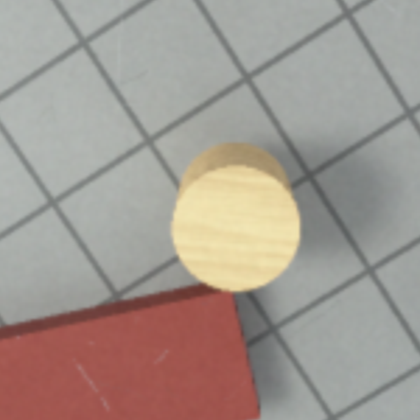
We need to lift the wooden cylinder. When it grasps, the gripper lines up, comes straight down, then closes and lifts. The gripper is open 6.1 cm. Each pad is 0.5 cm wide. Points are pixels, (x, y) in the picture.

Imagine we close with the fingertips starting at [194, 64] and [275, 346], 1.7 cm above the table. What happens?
It's held firmly, and lifts cleanly.
